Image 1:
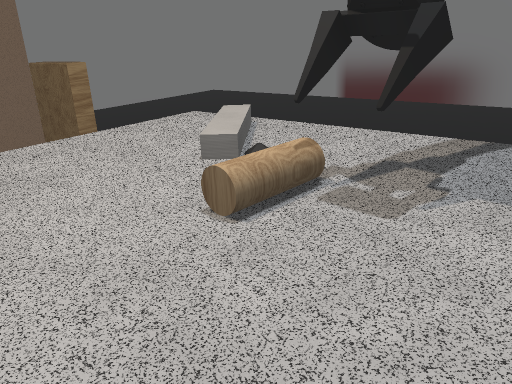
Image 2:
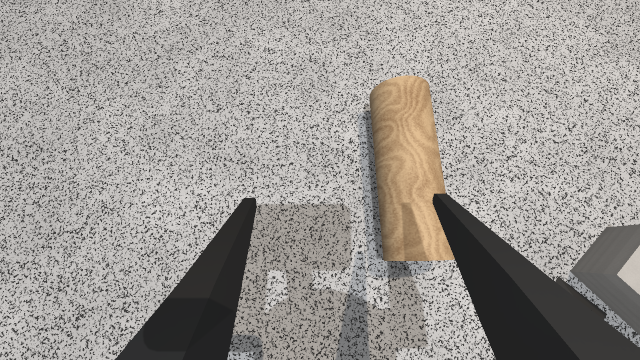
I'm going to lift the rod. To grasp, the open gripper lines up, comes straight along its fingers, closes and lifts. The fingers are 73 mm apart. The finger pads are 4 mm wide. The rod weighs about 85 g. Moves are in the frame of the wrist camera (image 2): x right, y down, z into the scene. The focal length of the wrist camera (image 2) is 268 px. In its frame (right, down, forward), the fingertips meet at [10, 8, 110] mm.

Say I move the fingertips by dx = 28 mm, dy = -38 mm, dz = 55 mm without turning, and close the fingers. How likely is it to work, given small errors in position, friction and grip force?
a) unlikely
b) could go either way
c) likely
b

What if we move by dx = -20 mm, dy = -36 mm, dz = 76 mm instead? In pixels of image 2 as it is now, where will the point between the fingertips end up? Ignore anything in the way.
[305, 139]

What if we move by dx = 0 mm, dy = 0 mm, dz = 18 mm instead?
[341, 196]
